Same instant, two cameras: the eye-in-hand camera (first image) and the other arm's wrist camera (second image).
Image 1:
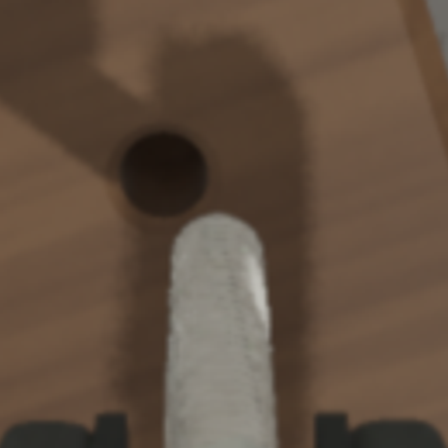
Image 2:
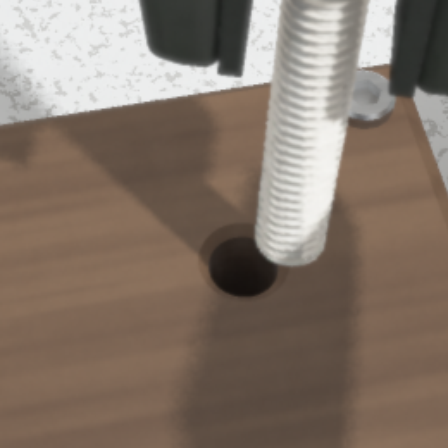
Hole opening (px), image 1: x=163, y=179
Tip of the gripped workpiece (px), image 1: x=217, y=255
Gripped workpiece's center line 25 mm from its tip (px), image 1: x=220, y=424
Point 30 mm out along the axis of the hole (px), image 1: x=154, y=360
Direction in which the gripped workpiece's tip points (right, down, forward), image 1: [0.01, -0.48, 0.88]
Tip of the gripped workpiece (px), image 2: x=289, y=237
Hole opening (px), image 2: x=243, y=261
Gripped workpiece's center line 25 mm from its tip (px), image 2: x=317, y=51
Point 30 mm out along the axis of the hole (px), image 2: x=266, y=50
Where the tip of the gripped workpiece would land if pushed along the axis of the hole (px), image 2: x=282, y=288
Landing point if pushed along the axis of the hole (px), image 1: x=216, y=210
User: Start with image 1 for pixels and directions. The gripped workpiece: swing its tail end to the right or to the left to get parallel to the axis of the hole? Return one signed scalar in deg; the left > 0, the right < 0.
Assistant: 0
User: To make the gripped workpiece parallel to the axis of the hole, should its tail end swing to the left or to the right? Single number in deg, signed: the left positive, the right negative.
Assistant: 0
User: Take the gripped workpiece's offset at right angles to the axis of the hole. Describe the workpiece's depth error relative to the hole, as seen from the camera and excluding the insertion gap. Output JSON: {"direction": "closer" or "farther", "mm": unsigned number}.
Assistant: {"direction": "farther", "mm": 2}
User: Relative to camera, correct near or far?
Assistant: Near
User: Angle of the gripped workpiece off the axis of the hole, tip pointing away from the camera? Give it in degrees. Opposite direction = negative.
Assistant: 0
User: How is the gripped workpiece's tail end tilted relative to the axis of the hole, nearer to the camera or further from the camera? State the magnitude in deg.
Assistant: 0°
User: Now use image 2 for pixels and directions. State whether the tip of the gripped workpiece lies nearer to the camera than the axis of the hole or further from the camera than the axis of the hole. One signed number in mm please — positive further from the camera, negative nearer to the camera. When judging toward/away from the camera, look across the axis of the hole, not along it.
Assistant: -2
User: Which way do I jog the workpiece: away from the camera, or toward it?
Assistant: away
